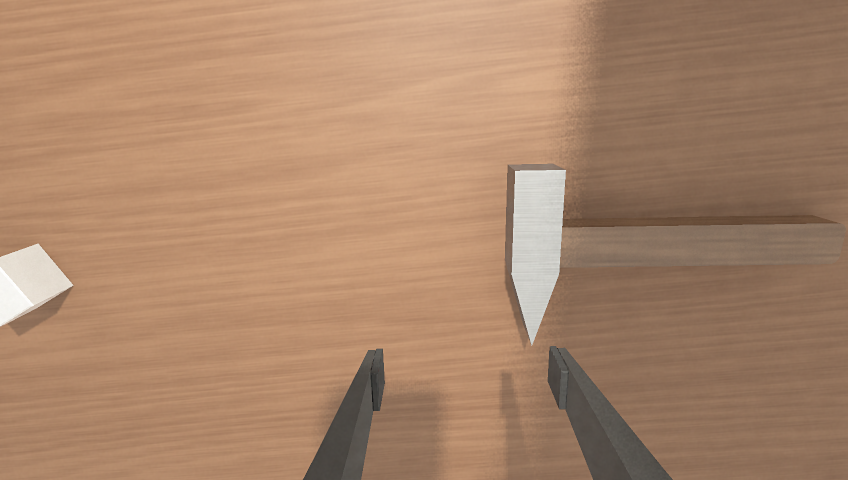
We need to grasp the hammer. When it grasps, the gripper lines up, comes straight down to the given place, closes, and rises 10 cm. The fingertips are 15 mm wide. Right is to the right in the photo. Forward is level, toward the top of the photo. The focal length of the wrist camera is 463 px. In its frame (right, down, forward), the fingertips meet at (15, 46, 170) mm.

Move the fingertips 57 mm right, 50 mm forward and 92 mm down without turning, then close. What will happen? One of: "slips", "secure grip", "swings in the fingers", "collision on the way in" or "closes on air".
closes on air

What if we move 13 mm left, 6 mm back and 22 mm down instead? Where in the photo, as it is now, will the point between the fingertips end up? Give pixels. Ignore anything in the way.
(430, 348)

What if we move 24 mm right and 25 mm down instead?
(519, 333)

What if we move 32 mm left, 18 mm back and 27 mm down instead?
(387, 366)

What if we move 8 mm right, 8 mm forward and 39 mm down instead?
(479, 301)
